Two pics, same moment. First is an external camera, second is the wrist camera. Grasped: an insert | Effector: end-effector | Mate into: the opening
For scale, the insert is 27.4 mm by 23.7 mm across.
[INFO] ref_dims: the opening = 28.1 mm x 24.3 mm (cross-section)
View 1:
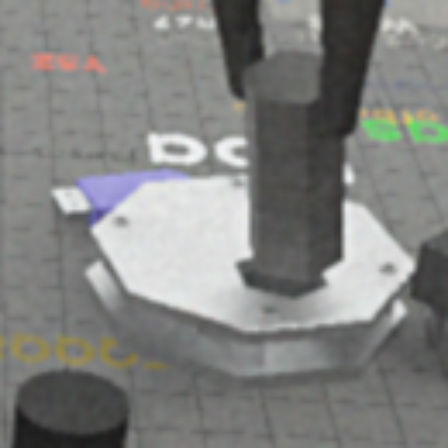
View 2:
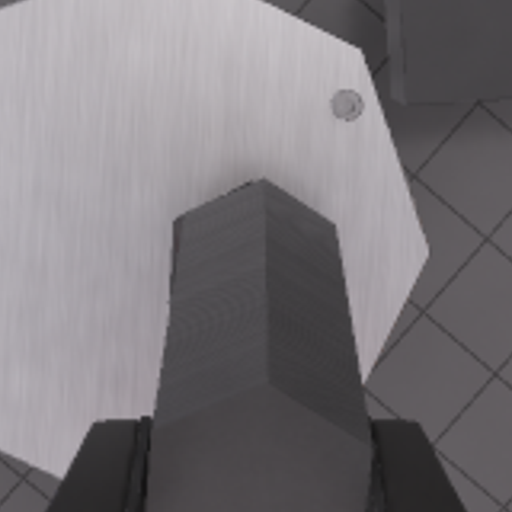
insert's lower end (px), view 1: x=296, y=252
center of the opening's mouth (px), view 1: x=281, y=274
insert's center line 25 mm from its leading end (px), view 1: x=295, y=180
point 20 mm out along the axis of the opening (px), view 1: x=292, y=212
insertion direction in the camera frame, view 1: [-0.01, 0.83, 0.55]
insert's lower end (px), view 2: x=256, y=258
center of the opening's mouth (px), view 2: x=245, y=265
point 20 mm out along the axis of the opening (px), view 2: x=246, y=296
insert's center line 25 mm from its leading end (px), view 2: x=256, y=338
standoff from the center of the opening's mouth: 6.8 mm
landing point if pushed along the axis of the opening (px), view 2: x=256, y=249
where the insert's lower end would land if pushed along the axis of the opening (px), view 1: x=292, y=273

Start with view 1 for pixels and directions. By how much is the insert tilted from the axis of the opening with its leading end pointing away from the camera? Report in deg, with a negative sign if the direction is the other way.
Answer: 10

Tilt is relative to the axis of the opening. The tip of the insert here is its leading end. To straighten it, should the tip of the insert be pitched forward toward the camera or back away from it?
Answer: The tip should be pitched forward toward the camera.

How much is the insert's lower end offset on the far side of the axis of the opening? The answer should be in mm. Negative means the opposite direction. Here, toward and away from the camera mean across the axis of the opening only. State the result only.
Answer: 1.1

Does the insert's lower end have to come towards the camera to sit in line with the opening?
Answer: yes

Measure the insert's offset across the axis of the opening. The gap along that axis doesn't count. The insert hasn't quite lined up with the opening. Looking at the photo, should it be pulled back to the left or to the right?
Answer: It should be pulled back to the left.

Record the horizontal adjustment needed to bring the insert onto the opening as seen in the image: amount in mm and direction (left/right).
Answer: 3.0 mm left

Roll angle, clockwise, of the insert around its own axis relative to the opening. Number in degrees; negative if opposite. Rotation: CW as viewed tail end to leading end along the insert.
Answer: 1
